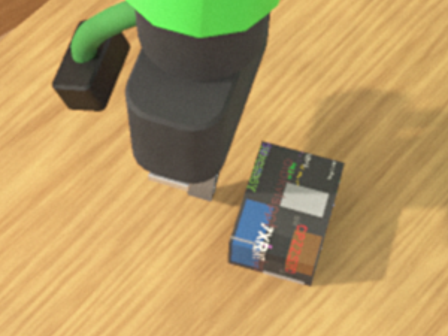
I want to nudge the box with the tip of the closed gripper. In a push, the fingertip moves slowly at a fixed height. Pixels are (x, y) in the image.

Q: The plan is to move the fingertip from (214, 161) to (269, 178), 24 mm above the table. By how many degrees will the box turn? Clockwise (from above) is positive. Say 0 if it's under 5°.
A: 13
